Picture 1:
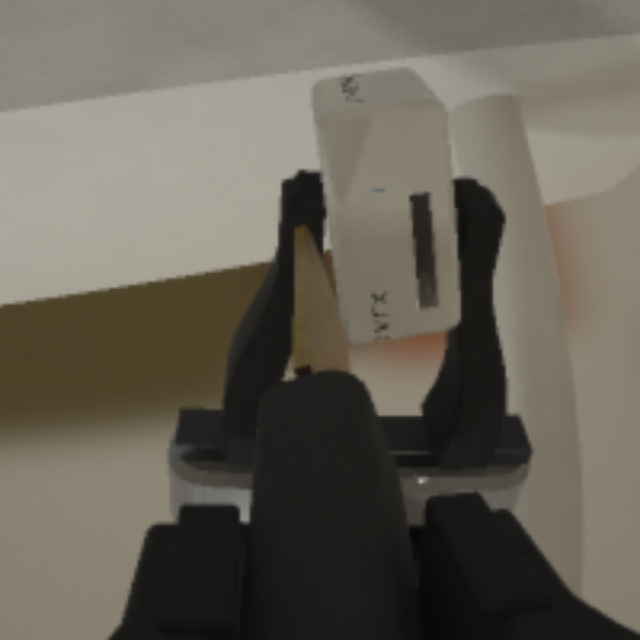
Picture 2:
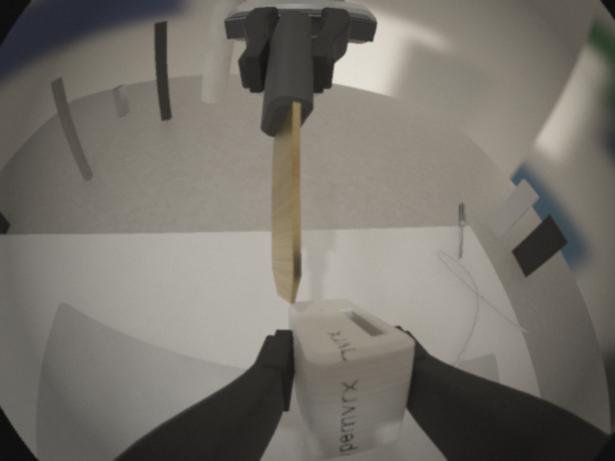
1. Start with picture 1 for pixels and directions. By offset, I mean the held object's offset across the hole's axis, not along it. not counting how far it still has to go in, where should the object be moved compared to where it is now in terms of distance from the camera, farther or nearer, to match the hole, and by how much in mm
farther, 6 mm
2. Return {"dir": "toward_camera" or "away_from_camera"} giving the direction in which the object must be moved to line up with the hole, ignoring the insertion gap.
{"dir": "away_from_camera"}
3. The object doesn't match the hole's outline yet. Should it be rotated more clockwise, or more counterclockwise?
It should be rotated more clockwise.
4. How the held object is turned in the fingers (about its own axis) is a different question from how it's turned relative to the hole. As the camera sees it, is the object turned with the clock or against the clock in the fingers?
against
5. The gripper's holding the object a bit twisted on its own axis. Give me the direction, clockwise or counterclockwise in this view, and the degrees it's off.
Counterclockwise, 20°
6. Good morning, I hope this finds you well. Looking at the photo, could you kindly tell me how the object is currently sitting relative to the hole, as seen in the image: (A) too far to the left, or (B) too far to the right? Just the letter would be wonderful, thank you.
A
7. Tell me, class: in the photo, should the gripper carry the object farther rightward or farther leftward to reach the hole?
It should carry it farther rightward.
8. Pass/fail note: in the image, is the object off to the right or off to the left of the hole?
Off to the left
